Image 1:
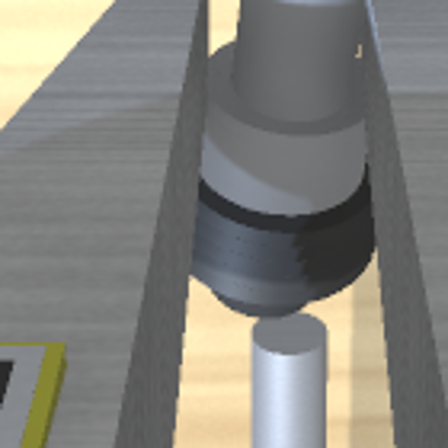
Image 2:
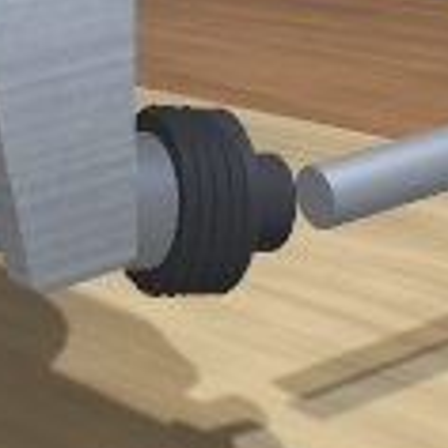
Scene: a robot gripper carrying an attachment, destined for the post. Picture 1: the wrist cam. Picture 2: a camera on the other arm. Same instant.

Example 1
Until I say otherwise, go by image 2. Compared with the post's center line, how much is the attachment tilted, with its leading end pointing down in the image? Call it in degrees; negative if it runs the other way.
15
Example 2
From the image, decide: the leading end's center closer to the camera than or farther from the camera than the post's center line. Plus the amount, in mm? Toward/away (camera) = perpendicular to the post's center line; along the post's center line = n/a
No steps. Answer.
4.0 mm closer
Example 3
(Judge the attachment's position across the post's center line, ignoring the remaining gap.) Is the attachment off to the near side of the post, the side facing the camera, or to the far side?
near
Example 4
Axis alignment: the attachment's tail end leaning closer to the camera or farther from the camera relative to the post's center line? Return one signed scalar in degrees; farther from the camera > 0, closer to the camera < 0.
2
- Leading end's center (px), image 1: x=262, y=277
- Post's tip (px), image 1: x=289, y=332
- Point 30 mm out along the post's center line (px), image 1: x=290, y=120
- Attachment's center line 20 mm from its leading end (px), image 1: x=280, y=156
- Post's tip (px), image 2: x=315, y=198
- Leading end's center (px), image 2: x=272, y=202
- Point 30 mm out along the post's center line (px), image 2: x=137, y=251
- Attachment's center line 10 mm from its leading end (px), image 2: x=208, y=201
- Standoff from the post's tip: 9.6 mm
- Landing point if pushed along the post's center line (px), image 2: x=327, y=186
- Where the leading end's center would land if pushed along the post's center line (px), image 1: x=262, y=343
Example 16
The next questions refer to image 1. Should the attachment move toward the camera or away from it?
away
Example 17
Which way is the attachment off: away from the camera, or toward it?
toward
